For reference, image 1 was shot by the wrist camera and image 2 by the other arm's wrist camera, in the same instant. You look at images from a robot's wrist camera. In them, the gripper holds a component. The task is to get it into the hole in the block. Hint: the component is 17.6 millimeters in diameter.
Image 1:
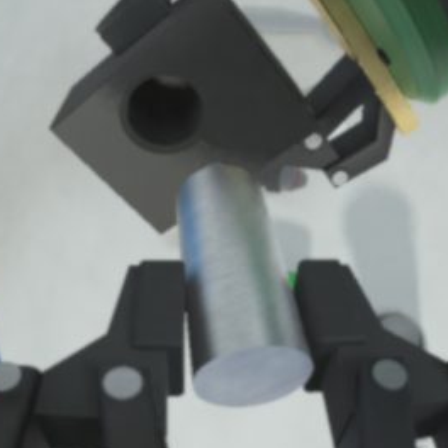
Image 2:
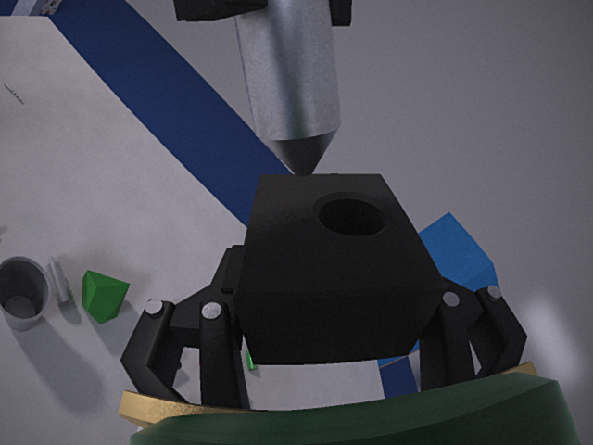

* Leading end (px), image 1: [213, 170]
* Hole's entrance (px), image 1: [164, 114]
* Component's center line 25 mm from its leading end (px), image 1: [229, 252]
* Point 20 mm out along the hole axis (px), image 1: [160, 156]
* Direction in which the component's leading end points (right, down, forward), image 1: [-0.08, -0.65, 0.76]
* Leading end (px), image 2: [304, 172]
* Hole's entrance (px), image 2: [352, 211]
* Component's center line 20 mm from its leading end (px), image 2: [291, 81]
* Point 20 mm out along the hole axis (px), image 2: [360, 135]
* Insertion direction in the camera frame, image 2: [0.01, 0.82, 0.57]
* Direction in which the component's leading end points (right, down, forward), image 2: [0.13, 0.81, 0.57]
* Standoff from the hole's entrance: 12.4 mm
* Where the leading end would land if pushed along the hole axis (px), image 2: [304, 219]
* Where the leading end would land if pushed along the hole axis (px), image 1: [210, 144]
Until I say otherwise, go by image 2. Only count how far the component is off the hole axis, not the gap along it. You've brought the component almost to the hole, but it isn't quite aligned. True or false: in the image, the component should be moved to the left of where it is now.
False
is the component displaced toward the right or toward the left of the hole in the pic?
toward the left
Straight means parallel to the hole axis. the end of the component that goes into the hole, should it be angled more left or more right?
left
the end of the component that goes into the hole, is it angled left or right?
right
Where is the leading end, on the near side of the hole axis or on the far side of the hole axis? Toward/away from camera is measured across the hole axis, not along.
Near side
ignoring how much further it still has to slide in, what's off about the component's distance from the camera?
it's too close
